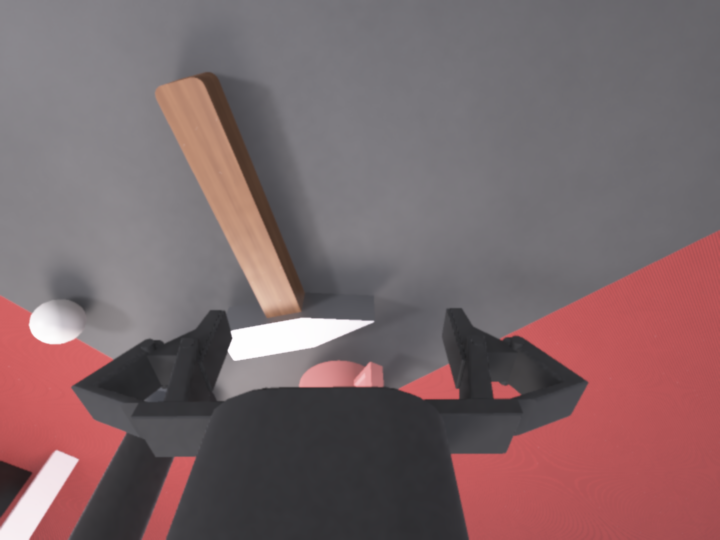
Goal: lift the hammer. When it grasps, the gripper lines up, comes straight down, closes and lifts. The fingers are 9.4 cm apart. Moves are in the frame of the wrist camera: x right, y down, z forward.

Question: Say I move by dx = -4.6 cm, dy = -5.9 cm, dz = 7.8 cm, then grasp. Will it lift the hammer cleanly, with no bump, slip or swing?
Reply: No.
